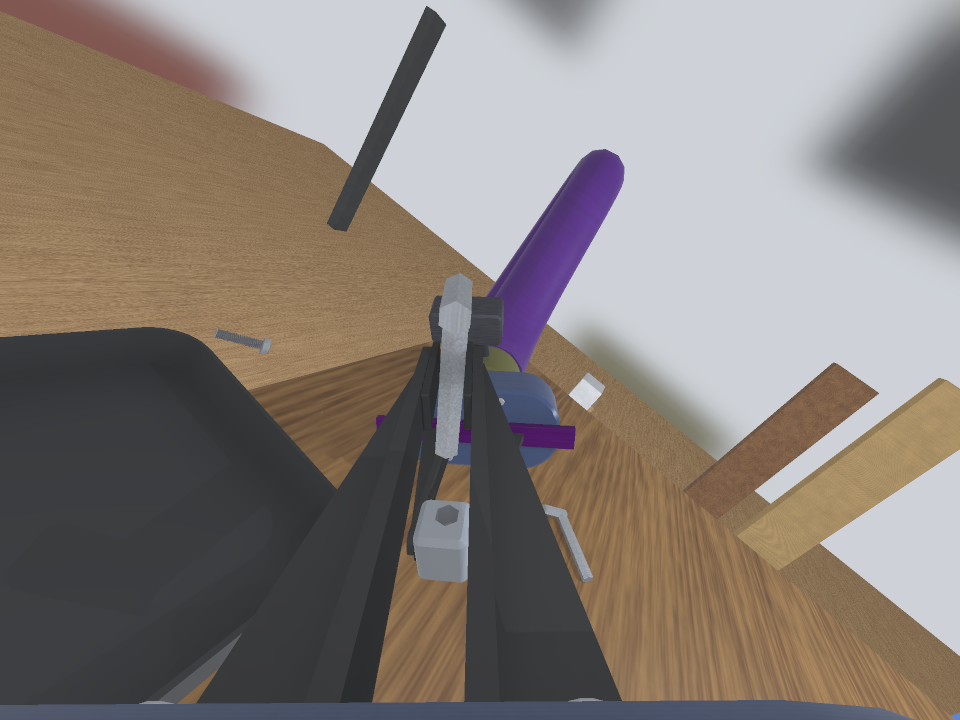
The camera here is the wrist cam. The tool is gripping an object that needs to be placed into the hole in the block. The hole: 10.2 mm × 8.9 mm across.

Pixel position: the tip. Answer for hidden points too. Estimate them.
(446, 451)

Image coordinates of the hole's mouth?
(447, 515)

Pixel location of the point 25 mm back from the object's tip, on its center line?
(450, 395)

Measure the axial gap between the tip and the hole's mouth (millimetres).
29.0

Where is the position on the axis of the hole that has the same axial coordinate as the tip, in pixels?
(442, 463)

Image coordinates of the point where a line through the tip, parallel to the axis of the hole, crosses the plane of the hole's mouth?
(450, 502)

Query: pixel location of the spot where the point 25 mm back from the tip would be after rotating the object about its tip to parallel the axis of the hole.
(442, 398)

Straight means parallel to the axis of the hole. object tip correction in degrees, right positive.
7

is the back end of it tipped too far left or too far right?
right

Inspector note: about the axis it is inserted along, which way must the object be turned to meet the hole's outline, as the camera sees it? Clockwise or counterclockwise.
clockwise

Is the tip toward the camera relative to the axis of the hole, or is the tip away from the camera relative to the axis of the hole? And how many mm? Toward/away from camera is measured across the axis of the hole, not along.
5.7 mm away

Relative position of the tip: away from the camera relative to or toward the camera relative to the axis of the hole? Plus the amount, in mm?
5.7 mm away

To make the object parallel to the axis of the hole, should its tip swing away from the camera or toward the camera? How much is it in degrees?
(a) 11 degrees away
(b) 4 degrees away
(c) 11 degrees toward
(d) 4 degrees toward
b

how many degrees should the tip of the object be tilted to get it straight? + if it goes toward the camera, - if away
-4°
